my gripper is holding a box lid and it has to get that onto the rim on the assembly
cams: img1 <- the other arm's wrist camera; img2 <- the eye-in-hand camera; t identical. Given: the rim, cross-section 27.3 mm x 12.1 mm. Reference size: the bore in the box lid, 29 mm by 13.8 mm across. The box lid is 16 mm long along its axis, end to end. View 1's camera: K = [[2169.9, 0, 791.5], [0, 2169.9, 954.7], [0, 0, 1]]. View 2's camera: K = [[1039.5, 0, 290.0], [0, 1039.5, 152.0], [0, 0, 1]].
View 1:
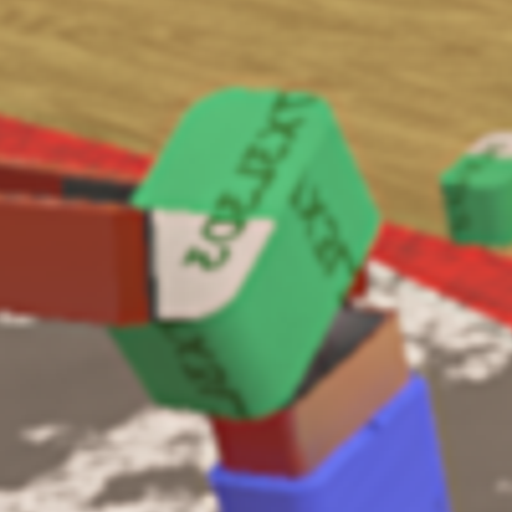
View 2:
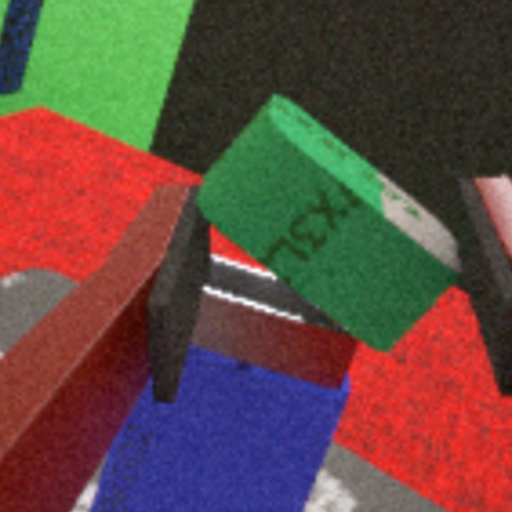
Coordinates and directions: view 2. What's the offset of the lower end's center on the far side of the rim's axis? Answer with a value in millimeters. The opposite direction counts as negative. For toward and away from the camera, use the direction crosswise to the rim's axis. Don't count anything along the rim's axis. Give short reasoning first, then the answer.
View 2: lower end at [294, 262], rim at [271, 292]
View 1: lower end at [266, 304], rim at [302, 353]
Let g be the gap along the axis, d the offset away from view 2's camera, and s the offset to the right in view 2
s ≈ 1.7 mm
In view 2 it looks 4.9 mm out along the axis: 0.91 g + 0.41 d = 4.9
In view 1 it looks -2.8 mm across the axis (right is positive): 0.75 d - 0.67 s = -2.8
Solving: g = 6.4 mm, d = -2.2 mm
Answer: -2.2
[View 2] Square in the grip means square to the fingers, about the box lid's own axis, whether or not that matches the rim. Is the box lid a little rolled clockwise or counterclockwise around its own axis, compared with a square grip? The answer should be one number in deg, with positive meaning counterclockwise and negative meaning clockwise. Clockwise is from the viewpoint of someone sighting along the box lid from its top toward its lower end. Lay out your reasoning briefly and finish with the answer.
Across its lower end, its midline runs from [199, 188] to [386, 334]
Square in the fingers, that would run from [199, 188] to [386, 334]
So it's rolled about 0°
Answer: 0
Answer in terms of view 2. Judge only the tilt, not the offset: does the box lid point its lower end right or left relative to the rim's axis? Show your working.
Lower end at [294, 262]
10 mm back along its center line: [341, 211]
If it were straight, that would be at [317, 199]
The difference has a component of 26.1 px right
At about 7.3 px/mm, that's 26.1 / 7.3 = 3.6 mm
Its top leans asin(3.6 / 10) = 21° that way, so its lower end points left
Answer: left
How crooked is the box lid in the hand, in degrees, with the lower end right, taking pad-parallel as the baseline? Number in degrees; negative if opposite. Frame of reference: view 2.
-41
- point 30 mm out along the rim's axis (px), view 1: [243, 92]
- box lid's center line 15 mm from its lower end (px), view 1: [212, 203]
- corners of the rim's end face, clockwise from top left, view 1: [195, 401], [317, 299], [404, 308], [287, 412]
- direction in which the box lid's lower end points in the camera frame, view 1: [0.19, 0.48, 0.86]
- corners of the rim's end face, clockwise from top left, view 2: [185, 247], [359, 303], [362, 340], [174, 280]
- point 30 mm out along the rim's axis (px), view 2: [340, 100]
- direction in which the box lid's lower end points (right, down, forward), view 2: [-0.64, 0.73, 0.24]
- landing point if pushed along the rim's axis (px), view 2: [280, 302]
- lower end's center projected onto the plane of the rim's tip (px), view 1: [278, 357]
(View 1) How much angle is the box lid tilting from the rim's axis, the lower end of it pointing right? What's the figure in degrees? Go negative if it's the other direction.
+12
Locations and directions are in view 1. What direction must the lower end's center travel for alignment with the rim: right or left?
right
